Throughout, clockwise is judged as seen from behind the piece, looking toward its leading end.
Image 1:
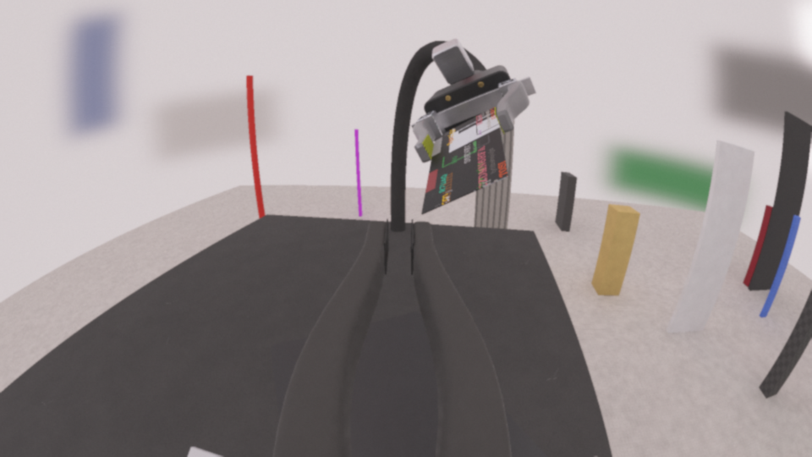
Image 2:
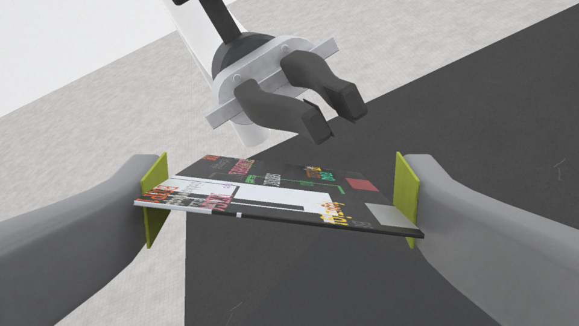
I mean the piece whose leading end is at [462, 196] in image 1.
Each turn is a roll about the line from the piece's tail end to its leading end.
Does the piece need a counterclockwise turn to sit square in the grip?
yes
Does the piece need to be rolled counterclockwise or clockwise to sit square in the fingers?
counterclockwise
